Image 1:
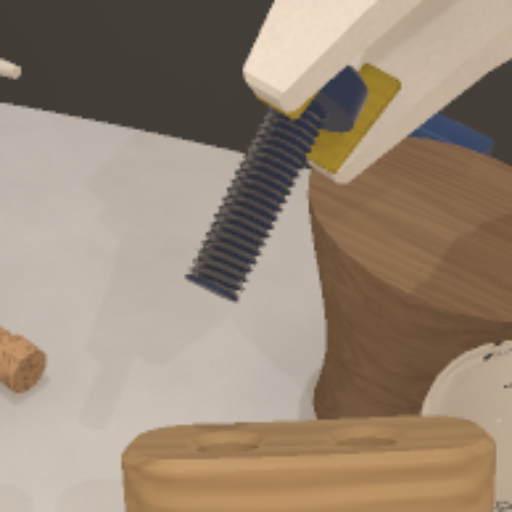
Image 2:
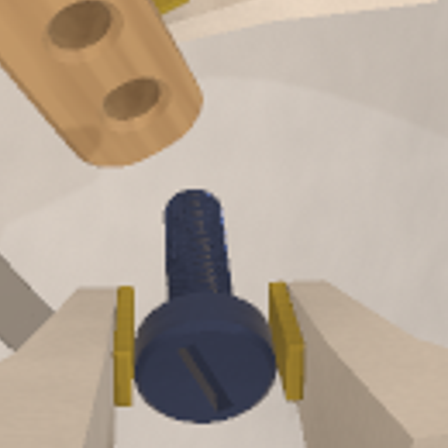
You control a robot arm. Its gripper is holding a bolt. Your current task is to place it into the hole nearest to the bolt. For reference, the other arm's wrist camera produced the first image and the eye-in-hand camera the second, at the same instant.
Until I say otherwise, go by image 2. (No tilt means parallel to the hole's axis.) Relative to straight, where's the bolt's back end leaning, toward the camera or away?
It's leaning toward the camera.
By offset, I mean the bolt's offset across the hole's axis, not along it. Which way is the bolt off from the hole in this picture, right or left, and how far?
Right, 0.9 mm
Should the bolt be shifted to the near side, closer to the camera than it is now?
Yes
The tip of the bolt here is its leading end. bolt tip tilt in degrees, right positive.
11
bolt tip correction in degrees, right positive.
-11
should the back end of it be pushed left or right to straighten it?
right
